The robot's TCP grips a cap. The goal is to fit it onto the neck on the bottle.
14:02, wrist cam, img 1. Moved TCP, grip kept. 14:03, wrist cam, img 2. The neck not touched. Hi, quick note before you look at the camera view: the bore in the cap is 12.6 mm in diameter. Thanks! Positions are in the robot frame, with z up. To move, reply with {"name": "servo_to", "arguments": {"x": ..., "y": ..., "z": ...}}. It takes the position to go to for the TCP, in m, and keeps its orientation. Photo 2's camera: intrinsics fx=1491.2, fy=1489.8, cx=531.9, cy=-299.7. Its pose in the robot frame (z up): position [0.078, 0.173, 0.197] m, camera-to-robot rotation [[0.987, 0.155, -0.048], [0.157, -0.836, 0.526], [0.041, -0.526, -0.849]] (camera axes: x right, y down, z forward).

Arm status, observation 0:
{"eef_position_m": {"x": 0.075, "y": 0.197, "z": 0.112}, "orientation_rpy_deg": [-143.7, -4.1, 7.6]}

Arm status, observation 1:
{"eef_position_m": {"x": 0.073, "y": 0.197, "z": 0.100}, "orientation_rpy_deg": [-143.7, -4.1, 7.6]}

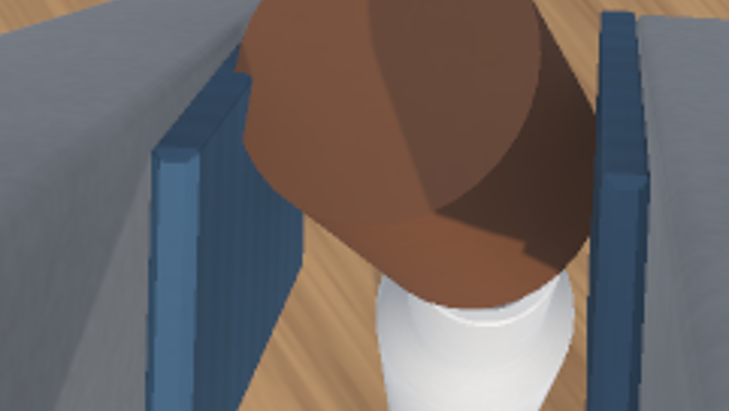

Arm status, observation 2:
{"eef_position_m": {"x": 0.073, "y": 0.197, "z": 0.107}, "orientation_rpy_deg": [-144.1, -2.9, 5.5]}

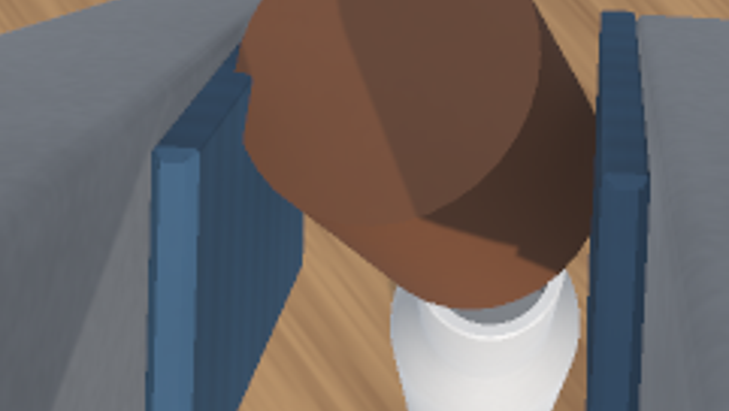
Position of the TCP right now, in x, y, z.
{"x": 0.073, "y": 0.197, "z": 0.107}
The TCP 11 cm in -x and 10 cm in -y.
{"name": "servo_to", "arguments": {"x": -0.037, "y": 0.097, "z": 0.107}}
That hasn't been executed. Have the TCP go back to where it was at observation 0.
{"name": "servo_to", "arguments": {"x": 0.075, "y": 0.197, "z": 0.112}}
